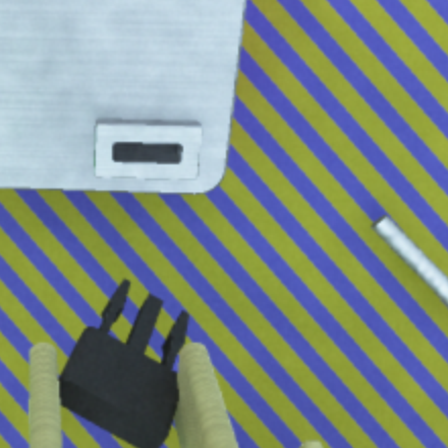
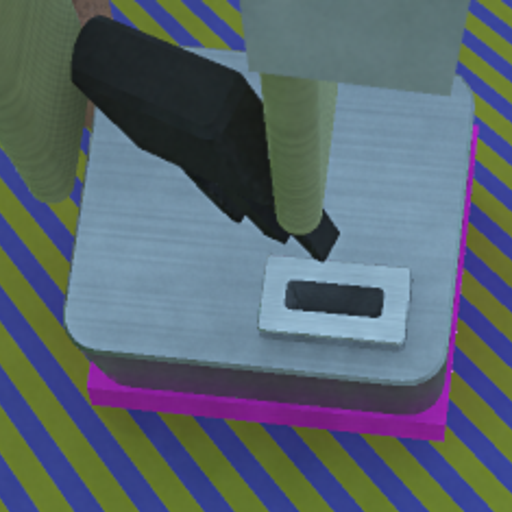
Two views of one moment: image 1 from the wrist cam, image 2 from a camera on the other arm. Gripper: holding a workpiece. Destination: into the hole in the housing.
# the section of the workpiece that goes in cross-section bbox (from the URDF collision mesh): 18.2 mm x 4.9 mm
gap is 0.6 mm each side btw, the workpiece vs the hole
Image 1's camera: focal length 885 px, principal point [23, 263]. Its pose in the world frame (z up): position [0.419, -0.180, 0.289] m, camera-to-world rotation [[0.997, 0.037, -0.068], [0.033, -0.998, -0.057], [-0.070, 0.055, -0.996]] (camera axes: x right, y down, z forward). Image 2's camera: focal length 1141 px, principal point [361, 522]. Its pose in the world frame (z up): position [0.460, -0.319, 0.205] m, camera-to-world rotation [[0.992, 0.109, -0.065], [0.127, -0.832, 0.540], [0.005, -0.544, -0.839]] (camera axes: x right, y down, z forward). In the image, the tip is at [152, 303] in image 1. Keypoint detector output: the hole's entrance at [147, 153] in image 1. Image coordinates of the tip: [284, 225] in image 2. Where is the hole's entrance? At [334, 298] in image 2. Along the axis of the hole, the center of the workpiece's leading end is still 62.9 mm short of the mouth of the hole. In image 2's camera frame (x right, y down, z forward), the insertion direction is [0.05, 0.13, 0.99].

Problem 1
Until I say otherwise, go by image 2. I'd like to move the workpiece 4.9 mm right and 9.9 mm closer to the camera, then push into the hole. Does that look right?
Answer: No. That move goes the wrong way. Tilt the workpiece's tail end 13.0 deg right and 4.7 deg closer to the camera, pivoting on its tip. Roll it 23.2 deg counterclockwise, as seen from its tail end. Shift the workpiece 4.9 mm right and 9.9 mm farther from the camera. Then slide it straight in.

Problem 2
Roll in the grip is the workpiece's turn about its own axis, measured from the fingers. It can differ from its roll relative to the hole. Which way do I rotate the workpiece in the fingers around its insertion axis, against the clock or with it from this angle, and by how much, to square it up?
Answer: Against the clock, 23.1°

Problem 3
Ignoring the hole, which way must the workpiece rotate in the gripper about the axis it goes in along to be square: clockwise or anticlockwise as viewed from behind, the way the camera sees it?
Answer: anticlockwise

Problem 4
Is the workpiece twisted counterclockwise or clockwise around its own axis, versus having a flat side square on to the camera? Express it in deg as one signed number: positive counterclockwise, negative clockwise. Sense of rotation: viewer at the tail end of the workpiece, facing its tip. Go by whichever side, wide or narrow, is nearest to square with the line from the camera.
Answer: 20.8
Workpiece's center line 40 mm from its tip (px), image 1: [109, 412]
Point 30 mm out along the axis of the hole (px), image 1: [152, 197]
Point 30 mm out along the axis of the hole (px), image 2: [321, 240]
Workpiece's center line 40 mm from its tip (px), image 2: [153, 77]
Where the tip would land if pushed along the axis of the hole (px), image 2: [322, 352]
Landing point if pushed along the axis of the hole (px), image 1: [140, 189]
